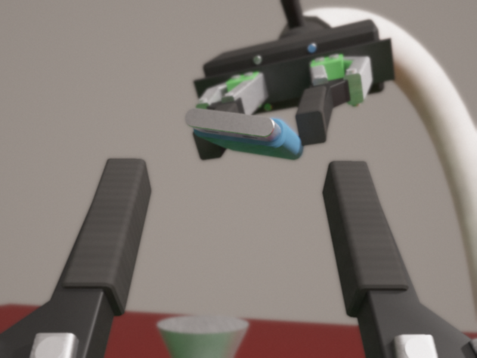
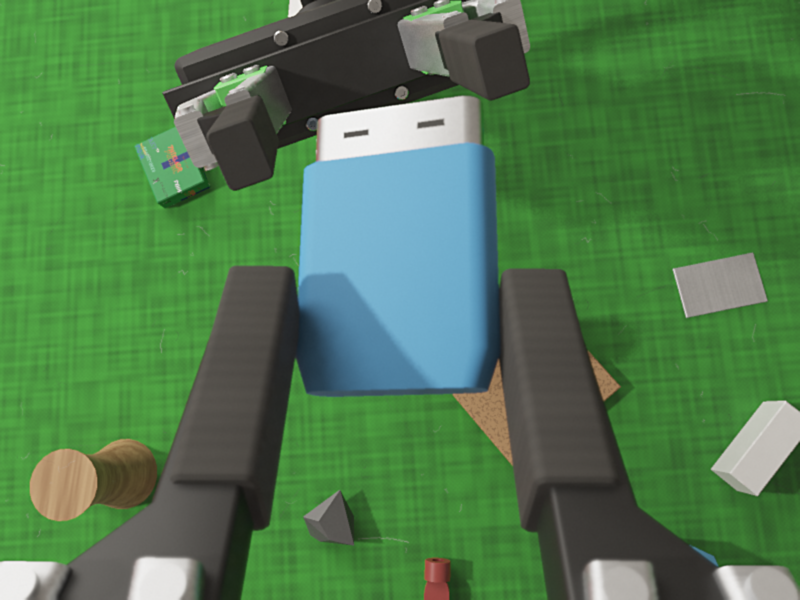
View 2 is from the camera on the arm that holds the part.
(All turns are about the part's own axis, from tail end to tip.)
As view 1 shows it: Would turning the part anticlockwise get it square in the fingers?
Yes

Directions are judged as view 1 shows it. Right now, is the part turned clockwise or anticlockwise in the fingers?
Clockwise

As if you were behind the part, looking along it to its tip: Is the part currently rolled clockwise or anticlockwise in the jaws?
Anticlockwise
